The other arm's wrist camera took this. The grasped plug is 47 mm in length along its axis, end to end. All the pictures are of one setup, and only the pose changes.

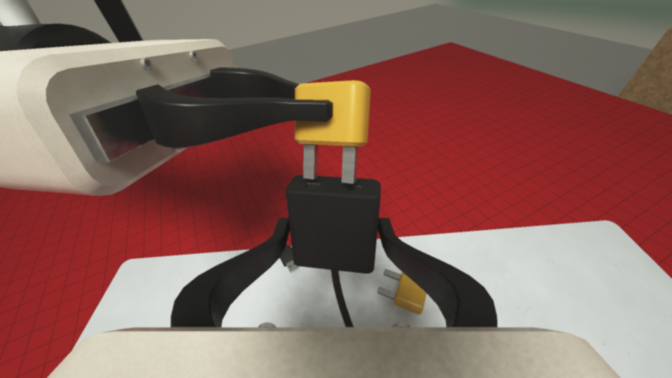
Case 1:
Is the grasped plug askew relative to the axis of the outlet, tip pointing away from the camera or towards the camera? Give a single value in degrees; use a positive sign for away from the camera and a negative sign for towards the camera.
-18

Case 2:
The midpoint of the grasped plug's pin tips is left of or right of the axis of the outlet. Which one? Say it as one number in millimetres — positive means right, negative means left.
-2

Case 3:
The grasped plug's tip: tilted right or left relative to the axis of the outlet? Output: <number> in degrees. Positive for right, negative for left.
-3

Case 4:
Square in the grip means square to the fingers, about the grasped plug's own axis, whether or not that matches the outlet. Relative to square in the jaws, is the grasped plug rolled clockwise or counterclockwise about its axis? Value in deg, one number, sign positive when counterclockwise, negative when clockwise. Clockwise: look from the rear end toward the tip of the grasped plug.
-16
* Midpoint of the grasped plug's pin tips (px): x=329, y=181
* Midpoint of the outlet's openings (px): x=333, y=186
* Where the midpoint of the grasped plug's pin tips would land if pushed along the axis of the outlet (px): x=329, y=186

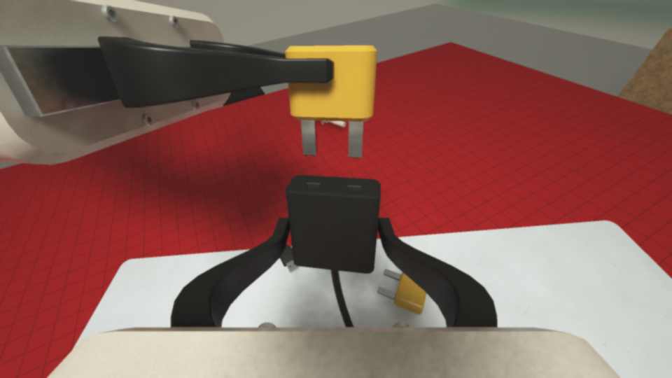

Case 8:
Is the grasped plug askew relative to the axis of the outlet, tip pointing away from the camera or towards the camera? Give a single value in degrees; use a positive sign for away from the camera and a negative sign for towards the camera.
0

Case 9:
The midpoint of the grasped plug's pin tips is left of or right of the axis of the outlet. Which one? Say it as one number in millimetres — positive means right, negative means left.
0

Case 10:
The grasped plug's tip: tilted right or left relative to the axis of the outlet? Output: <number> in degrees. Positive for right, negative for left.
0

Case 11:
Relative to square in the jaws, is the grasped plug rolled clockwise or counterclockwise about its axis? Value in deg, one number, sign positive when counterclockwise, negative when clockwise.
0
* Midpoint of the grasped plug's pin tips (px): x=332, y=155
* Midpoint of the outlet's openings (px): x=333, y=186
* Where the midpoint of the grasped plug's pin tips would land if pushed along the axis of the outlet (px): x=333, y=186

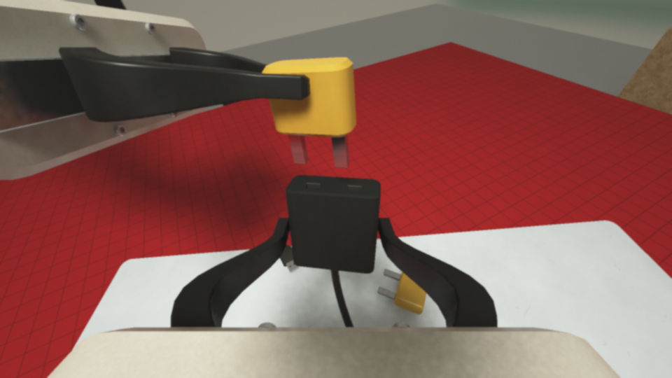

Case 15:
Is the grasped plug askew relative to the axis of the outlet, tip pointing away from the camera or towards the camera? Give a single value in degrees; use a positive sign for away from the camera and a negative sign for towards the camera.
7

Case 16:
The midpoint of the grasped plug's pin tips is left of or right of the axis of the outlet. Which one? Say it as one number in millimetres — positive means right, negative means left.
-6

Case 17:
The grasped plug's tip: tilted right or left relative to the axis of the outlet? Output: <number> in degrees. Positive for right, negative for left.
6

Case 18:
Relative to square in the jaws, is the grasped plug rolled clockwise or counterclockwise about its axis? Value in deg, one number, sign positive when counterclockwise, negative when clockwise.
-13
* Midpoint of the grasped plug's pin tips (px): x=321, y=164
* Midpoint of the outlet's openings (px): x=333, y=186
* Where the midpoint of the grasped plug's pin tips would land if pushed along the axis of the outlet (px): x=322, y=185

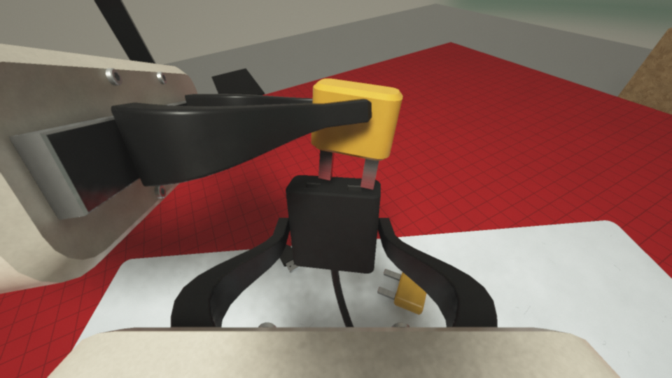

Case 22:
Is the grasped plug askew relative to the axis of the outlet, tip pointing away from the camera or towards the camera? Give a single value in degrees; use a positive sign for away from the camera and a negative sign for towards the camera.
5

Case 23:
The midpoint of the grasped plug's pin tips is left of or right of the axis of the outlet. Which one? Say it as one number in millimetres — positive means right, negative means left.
7

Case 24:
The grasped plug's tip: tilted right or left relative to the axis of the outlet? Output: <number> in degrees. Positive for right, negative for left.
-5

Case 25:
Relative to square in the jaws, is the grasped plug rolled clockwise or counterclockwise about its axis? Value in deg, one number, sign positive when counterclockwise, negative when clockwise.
-24
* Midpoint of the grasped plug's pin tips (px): x=345, y=182
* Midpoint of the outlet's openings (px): x=333, y=186
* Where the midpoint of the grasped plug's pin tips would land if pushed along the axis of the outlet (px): x=345, y=187

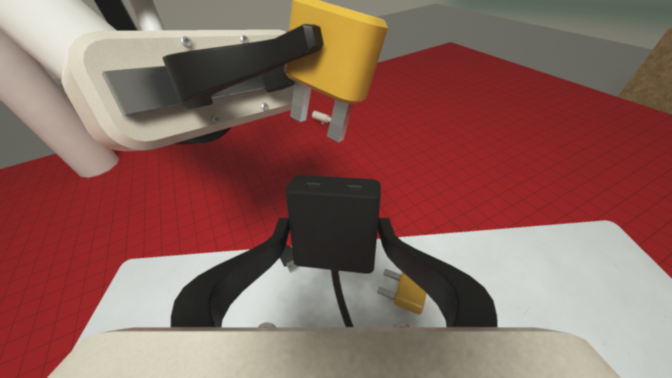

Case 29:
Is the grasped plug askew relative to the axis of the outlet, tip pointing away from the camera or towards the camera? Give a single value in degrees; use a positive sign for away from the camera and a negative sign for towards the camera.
8

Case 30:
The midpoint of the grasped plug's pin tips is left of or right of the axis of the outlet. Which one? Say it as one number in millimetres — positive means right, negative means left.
-8

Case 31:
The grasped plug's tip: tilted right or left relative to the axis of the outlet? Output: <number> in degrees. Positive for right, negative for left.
-13

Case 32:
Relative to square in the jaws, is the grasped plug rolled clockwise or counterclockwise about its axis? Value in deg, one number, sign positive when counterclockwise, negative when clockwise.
3
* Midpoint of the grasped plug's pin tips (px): x=315, y=128
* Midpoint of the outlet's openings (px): x=333, y=186
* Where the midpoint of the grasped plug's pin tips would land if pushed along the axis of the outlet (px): x=318, y=188

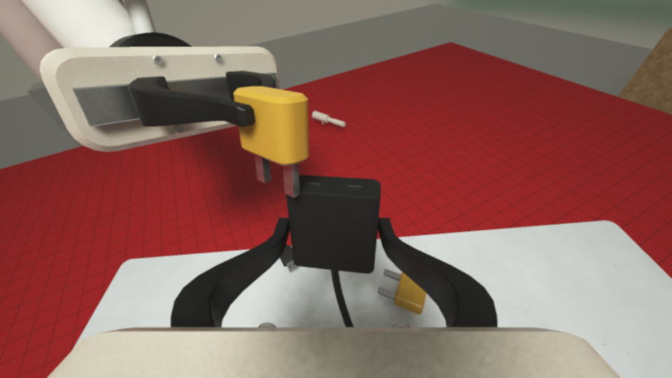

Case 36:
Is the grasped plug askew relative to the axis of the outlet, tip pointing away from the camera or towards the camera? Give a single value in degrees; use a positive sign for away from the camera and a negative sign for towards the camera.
1

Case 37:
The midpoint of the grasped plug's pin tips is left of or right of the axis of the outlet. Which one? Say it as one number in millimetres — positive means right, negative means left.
-28

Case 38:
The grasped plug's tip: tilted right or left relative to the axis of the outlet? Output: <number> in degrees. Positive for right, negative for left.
-2

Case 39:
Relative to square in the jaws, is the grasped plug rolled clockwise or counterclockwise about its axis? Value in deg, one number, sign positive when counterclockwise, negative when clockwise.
4
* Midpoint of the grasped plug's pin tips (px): x=277, y=187
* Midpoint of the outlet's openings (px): x=333, y=186
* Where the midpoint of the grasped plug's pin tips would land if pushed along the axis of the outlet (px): x=277, y=188

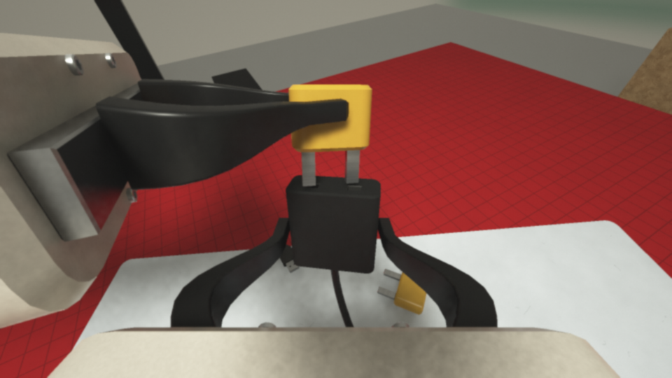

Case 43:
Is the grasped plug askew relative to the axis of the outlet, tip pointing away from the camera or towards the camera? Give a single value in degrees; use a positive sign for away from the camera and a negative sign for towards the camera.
-7

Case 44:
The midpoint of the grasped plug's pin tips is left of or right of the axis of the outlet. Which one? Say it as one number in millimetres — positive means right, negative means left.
-1

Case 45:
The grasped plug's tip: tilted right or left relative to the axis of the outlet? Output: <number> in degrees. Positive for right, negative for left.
-1

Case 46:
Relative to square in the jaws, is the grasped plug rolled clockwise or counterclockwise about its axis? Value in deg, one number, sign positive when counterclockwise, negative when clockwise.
-14
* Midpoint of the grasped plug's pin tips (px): x=330, y=183
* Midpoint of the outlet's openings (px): x=333, y=186
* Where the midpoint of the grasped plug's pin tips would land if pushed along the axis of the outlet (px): x=330, y=188

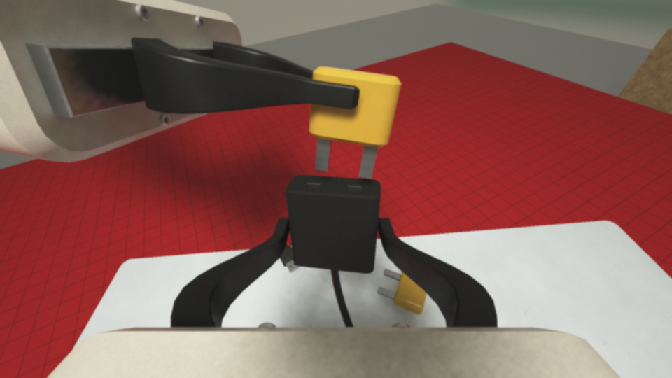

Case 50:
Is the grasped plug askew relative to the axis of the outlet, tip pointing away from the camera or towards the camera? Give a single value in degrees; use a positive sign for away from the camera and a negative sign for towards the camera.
1

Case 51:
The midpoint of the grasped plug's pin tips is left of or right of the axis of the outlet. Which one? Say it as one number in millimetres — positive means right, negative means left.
5

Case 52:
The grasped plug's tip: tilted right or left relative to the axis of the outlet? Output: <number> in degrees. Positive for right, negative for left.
-7

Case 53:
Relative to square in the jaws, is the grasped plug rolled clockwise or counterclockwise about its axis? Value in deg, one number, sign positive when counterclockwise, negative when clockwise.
0
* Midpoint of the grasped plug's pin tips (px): x=343, y=173
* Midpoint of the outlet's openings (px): x=333, y=186
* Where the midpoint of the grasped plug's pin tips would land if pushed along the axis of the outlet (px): x=343, y=187
